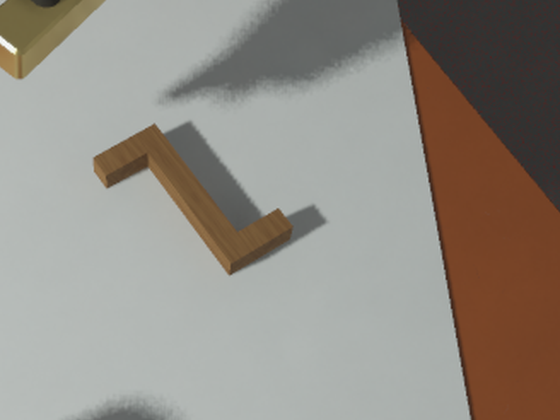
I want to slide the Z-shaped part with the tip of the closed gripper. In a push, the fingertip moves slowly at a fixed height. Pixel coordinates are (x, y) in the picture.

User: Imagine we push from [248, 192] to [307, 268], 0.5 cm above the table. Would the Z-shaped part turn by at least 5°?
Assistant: Yes.
